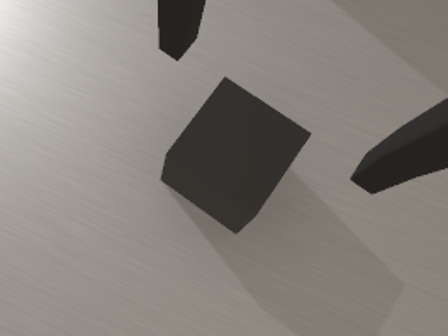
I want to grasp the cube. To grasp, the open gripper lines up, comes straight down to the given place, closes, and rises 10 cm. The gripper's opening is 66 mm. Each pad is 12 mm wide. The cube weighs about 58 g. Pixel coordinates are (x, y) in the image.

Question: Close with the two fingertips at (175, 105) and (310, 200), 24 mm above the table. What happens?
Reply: It's held firmly, and lifts cleanly.
